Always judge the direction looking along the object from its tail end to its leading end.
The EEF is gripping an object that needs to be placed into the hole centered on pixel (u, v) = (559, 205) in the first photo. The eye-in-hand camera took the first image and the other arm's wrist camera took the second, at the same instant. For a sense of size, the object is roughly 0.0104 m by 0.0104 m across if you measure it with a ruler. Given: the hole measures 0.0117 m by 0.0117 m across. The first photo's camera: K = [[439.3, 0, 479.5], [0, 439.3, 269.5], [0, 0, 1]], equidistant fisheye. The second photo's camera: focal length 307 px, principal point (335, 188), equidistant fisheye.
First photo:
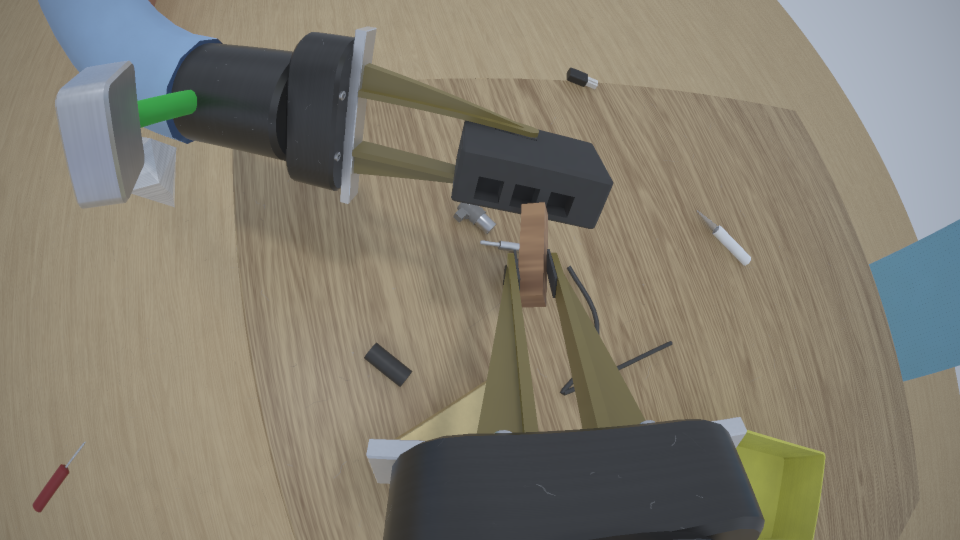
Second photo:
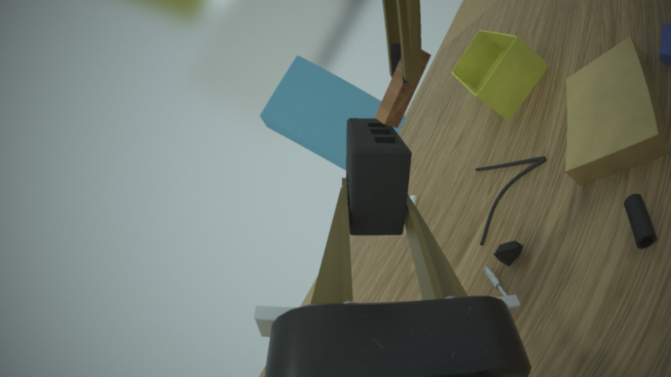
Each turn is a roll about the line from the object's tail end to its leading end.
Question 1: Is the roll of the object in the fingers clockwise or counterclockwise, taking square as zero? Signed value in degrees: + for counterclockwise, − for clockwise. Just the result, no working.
15

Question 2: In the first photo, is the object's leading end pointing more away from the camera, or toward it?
Away

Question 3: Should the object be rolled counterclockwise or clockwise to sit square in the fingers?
Clockwise
